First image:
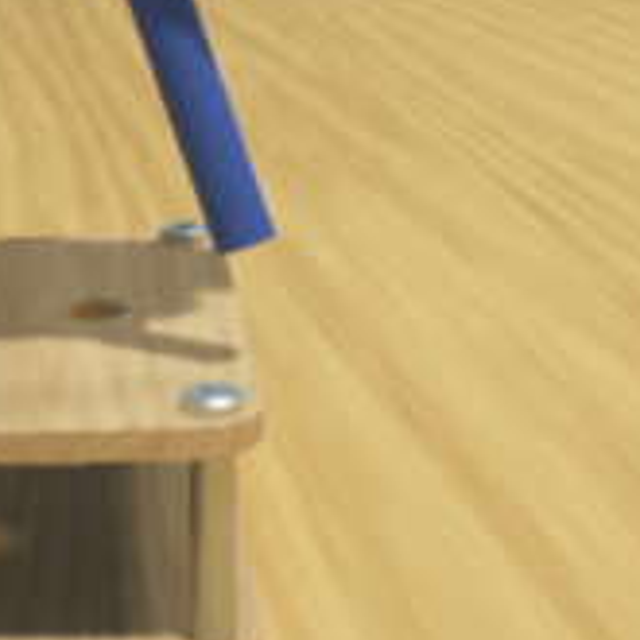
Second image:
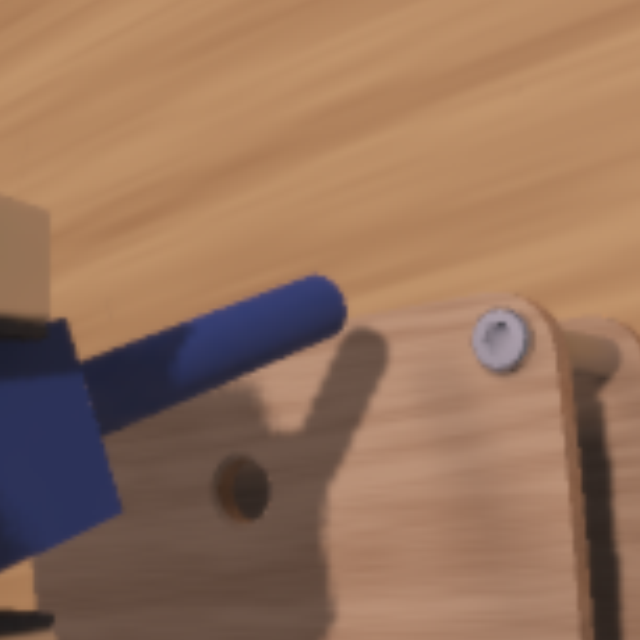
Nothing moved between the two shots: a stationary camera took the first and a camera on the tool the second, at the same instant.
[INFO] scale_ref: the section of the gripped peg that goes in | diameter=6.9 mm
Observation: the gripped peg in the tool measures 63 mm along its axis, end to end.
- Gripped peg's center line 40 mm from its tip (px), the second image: (30, 424)
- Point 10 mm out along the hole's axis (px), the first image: (91, 233)
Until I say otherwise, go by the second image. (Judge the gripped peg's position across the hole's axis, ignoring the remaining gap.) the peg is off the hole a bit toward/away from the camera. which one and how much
toward, 20 mm
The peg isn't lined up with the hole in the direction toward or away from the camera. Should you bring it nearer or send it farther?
Farther
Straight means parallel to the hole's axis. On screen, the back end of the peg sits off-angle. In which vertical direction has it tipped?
Down
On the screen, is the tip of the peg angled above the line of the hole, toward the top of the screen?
Yes
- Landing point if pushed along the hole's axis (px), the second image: (390, 318)
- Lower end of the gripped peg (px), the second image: (319, 307)
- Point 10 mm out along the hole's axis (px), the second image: (187, 492)
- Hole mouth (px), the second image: (240, 491)
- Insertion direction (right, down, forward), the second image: [0.63, -0.01, 0.78]
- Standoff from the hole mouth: 14 mm
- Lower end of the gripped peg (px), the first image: (245, 243)
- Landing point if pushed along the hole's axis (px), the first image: (246, 364)
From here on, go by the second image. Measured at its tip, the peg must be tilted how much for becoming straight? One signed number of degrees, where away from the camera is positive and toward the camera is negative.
+4°
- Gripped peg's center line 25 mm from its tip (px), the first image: (171, 32)
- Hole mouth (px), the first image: (93, 309)
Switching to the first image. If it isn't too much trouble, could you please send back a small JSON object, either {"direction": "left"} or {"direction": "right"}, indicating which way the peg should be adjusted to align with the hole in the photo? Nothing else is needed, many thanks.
{"direction": "left"}
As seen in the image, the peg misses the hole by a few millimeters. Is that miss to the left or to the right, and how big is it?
To the right, 18 mm
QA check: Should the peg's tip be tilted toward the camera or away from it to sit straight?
The tip should be tilted 7° away from the camera.
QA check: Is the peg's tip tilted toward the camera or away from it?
The tip is tilted 7° toward the camera.
